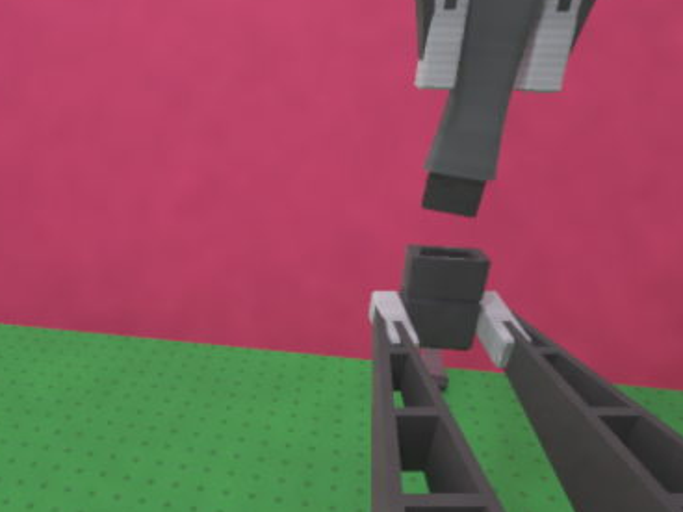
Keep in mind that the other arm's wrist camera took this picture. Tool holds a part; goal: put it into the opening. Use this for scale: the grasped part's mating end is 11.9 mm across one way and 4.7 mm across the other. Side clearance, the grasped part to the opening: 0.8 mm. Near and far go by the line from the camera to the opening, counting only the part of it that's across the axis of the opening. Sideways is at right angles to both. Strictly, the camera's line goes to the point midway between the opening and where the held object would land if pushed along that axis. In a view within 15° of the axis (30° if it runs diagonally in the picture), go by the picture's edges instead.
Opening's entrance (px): (447, 252)
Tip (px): (448, 209)
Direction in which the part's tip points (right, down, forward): [-0.04, 0.83, 0.56]
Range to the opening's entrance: 14.0 cm
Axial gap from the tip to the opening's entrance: 11 mm
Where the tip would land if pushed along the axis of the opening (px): (440, 257)
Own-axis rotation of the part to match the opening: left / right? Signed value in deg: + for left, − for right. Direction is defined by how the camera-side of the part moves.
-17
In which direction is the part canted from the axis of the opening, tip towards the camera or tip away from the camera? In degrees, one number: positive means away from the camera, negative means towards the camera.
+8
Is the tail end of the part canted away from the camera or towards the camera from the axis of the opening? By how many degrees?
Towards, 8°
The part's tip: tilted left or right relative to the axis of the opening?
Left
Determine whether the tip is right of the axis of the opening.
No
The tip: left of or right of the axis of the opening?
Left
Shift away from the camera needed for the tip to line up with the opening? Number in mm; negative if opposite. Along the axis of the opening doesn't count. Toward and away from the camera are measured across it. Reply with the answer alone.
+4
